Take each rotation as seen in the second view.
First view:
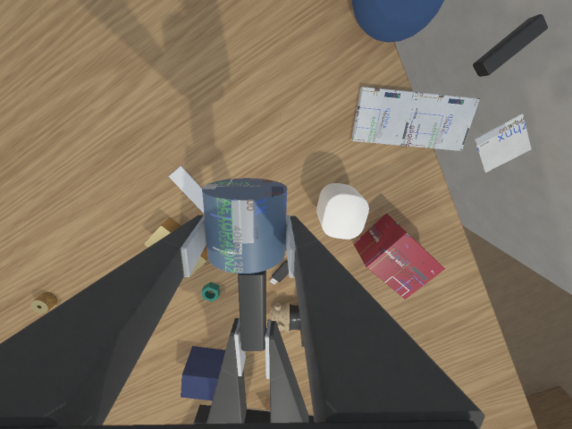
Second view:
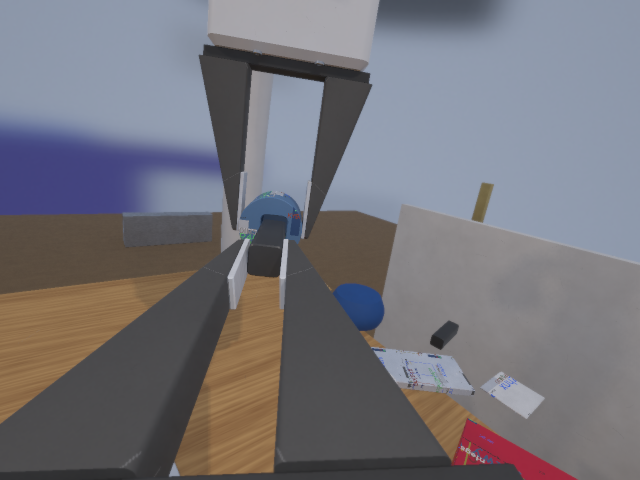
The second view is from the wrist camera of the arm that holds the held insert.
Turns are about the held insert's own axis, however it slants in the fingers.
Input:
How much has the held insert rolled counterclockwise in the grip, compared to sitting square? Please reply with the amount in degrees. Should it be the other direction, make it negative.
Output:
-6
